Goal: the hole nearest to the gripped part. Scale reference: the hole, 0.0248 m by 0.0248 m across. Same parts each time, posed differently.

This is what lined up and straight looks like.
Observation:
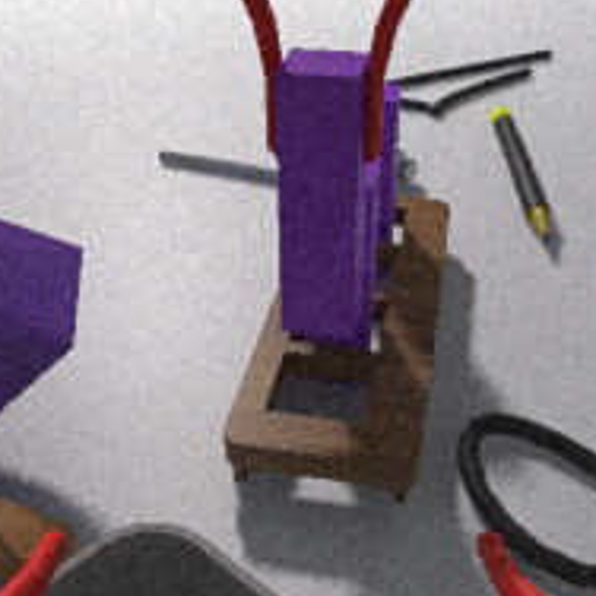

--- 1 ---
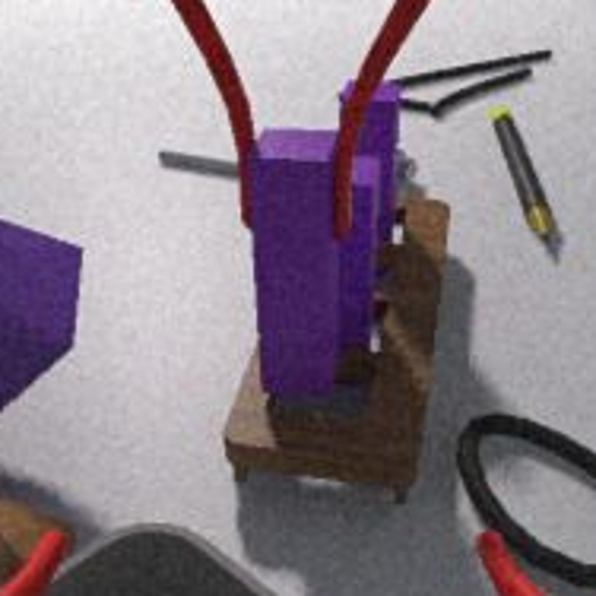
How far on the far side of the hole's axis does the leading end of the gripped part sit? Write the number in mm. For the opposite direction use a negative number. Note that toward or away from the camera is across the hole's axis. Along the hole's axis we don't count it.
1.0
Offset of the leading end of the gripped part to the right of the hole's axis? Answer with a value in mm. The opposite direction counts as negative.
-5.4
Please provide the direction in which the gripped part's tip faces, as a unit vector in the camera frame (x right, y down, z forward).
[0.03, 0.70, 0.71]
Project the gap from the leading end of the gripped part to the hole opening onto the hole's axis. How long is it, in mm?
2.7 mm

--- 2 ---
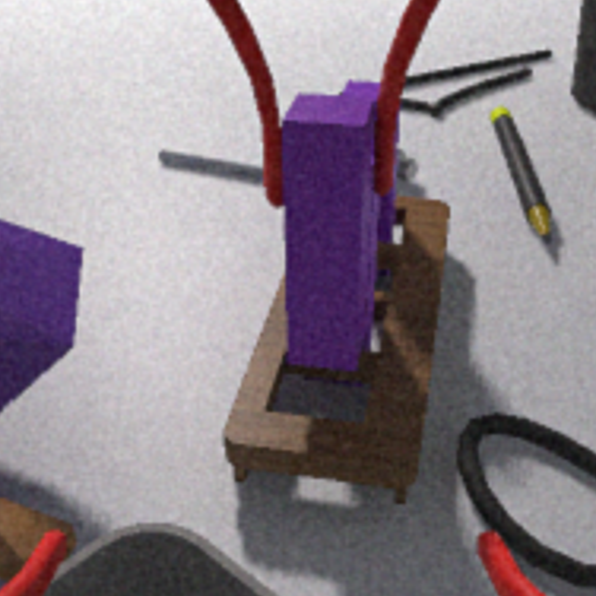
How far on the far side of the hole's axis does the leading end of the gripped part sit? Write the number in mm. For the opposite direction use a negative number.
2.1
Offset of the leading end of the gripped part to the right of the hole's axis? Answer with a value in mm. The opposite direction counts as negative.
1.2
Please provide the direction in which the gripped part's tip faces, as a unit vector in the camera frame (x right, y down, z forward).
[0.02, 0.70, 0.72]
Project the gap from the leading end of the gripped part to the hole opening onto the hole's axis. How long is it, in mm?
10.7 mm

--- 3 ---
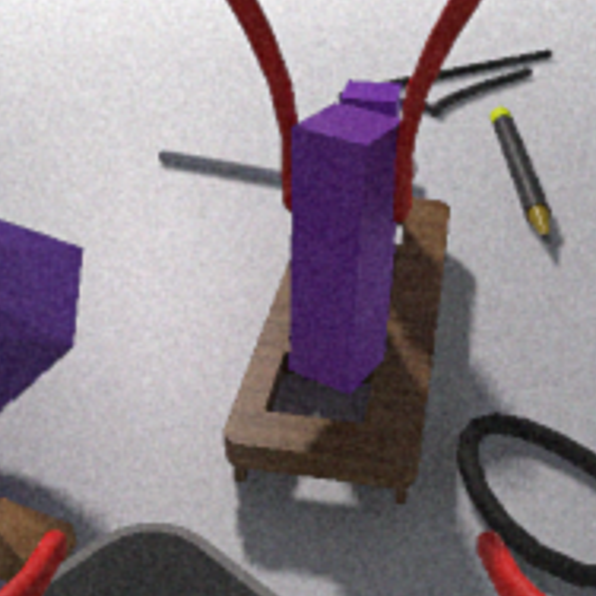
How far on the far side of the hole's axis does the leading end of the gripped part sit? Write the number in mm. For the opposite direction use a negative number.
-3.9
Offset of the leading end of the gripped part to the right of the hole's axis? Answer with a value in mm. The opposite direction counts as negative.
3.6
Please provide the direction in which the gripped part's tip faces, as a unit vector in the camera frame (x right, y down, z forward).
[-0.01, 0.70, 0.72]
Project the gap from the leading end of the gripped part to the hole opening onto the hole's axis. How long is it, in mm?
10.0 mm

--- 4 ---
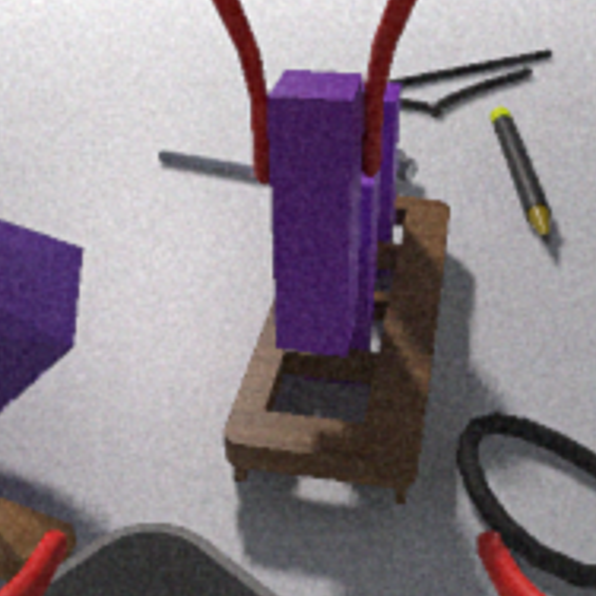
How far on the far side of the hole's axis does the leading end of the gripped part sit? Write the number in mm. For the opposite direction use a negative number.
-0.6
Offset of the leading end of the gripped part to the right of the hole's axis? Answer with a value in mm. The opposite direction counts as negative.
-1.3
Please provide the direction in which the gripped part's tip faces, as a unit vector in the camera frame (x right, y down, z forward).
[0.02, 0.70, 0.72]
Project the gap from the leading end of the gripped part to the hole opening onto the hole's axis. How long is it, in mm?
17.2 mm

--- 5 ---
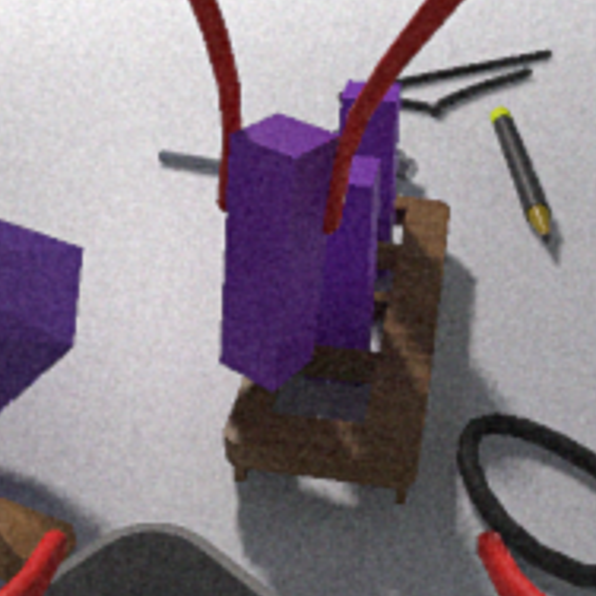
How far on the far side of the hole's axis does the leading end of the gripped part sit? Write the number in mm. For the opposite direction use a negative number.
3.6
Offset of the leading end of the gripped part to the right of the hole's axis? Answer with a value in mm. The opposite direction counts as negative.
-14.2
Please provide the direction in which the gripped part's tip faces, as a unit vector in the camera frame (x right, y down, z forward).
[-0.08, 0.68, 0.73]
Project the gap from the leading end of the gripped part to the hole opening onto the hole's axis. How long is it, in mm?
5.1 mm

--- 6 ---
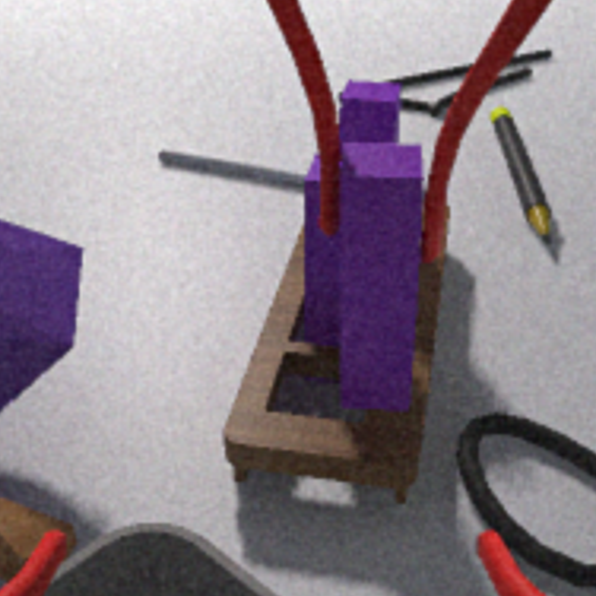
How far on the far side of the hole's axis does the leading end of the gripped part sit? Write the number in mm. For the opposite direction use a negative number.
-1.6
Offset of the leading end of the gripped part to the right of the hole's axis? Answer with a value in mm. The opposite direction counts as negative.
13.6
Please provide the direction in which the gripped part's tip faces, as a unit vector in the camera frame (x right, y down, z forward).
[0.04, 0.69, 0.73]
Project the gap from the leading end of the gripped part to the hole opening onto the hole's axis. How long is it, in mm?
1.5 mm

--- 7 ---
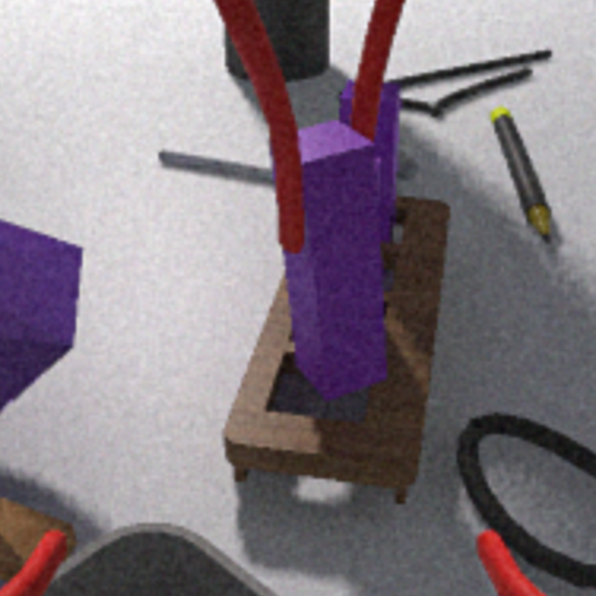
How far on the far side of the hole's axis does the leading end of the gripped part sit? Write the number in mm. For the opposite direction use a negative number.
0.6
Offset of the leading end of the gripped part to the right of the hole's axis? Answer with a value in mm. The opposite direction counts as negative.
4.8
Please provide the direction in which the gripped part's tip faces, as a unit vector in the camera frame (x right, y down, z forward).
[0.11, 0.70, 0.70]
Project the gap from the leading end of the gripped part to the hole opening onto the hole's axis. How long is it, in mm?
4.0 mm
